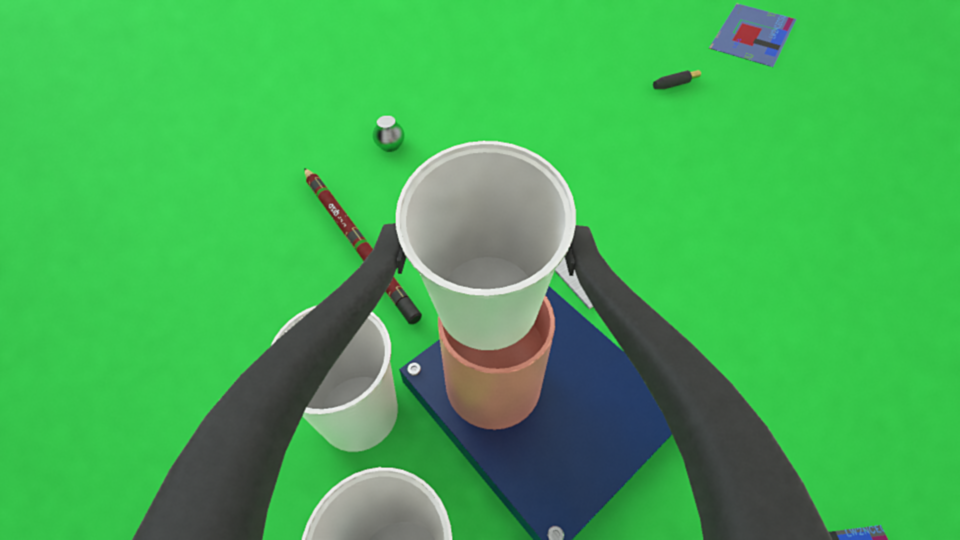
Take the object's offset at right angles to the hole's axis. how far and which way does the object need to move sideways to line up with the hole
3.5 mm right

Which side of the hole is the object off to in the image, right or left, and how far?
Left, 3.5 mm

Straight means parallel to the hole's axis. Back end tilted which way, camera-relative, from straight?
Toward the camera.

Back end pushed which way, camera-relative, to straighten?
Away from the camera.

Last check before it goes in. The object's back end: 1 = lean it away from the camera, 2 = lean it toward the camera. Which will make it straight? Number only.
1

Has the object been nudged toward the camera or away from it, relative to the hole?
Away from it

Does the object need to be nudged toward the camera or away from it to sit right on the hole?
Toward it

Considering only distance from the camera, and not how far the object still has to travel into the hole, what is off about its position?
It is too far from the camera
